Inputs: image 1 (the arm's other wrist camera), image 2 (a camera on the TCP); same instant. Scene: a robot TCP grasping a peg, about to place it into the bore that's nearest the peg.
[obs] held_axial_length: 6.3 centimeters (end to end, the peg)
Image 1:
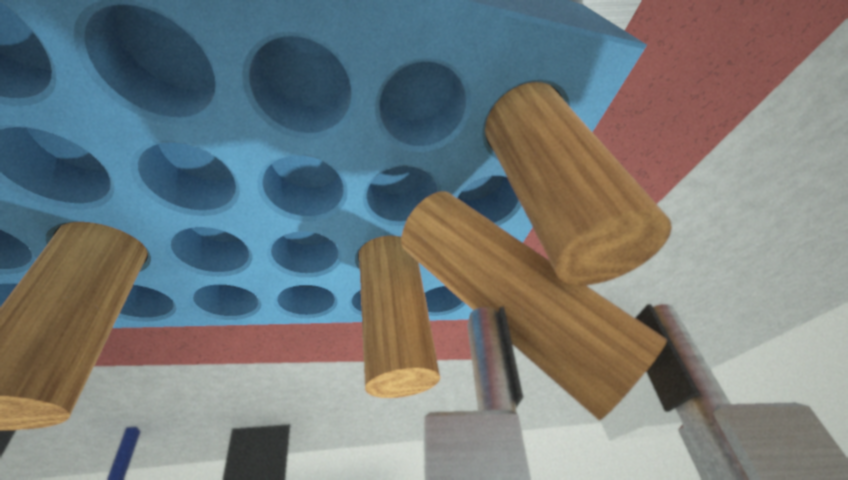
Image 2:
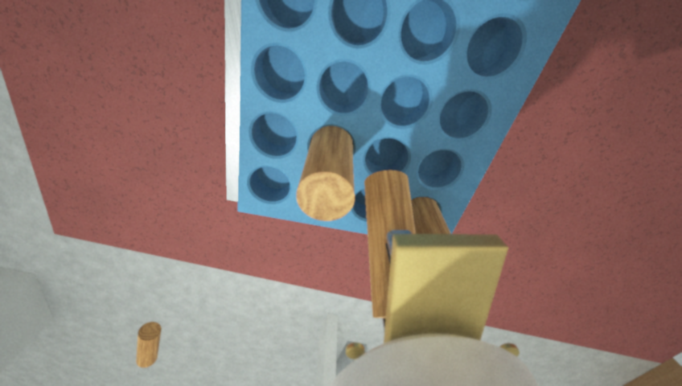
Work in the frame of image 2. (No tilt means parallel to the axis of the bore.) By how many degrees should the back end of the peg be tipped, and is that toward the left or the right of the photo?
7°, toward the right.
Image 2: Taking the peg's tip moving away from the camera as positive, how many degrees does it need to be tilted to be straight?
32°
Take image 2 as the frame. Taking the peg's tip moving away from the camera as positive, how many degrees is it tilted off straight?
-32°
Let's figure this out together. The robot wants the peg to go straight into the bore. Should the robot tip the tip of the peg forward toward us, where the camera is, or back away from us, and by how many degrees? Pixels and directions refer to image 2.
Back away from us, 32 degrees.
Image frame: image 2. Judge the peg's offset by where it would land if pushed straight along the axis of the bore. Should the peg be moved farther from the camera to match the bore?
No
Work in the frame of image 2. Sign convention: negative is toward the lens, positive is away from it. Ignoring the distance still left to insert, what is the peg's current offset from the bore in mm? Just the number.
6.0
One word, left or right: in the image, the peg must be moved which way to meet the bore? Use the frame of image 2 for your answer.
right
